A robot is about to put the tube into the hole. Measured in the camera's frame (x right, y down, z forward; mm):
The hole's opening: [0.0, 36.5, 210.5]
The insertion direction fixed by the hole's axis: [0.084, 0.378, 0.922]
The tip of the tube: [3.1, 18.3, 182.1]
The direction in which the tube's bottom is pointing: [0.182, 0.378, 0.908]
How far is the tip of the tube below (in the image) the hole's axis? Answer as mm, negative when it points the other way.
-6
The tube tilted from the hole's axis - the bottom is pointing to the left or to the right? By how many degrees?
6° right
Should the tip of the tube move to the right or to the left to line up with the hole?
left
